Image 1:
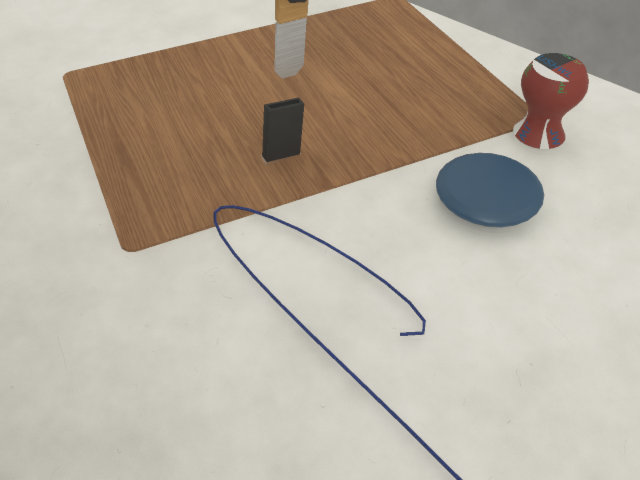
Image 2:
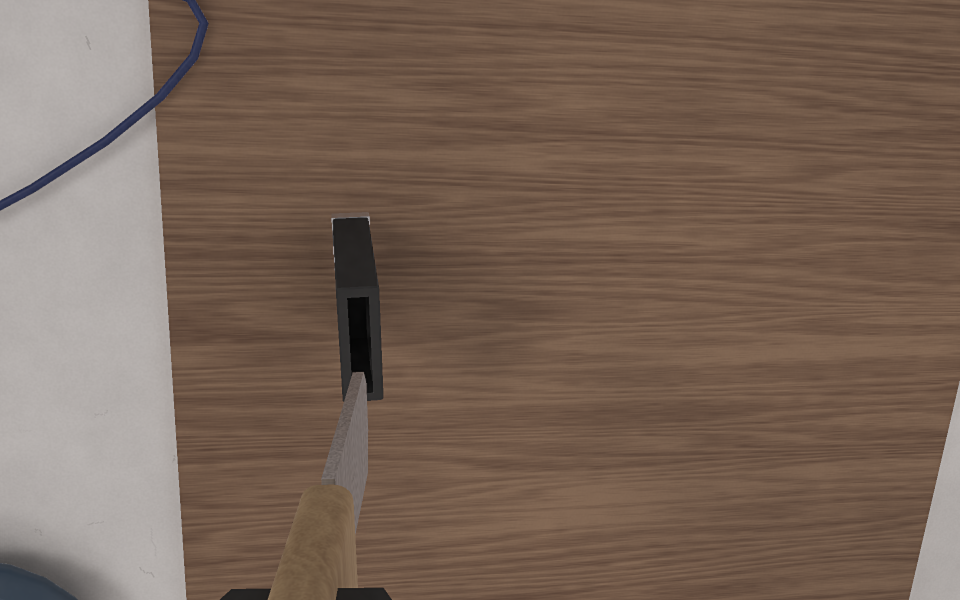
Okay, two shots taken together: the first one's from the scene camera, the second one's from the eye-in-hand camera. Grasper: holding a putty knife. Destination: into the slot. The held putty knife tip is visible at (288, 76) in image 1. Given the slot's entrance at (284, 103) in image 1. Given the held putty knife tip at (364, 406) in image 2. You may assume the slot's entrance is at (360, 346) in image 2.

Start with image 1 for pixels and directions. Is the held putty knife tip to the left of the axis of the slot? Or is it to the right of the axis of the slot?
Right
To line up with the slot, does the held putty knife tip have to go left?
Yes
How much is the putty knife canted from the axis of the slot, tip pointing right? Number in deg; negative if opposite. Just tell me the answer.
1
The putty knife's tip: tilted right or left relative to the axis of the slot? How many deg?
Right, 1 degree
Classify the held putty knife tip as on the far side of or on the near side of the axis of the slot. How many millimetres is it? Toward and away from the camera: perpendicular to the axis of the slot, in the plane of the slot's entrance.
Far side, 0.8 mm
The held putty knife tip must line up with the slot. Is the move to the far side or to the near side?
Near side
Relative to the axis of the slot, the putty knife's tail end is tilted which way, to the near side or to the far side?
Near side
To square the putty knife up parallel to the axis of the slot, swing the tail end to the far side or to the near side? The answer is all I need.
Far side
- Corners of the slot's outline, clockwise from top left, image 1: (267, 105), (297, 99), (300, 102), (270, 108)
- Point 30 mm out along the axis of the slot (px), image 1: (286, 69)
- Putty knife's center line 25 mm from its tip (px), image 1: (289, 49)
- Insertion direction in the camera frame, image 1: [-0.09, 0.72, 0.69]
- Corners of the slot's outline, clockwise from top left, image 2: (347, 297), (368, 296), (373, 392), (352, 394)
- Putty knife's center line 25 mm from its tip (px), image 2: (350, 464)
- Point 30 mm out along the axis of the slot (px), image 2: (366, 412)
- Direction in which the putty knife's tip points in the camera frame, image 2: [-0.02, -0.32, 0.95]
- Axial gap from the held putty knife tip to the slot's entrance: 23.8 mm
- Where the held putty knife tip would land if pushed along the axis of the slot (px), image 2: (359, 354)
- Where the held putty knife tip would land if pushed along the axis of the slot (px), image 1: (287, 103)
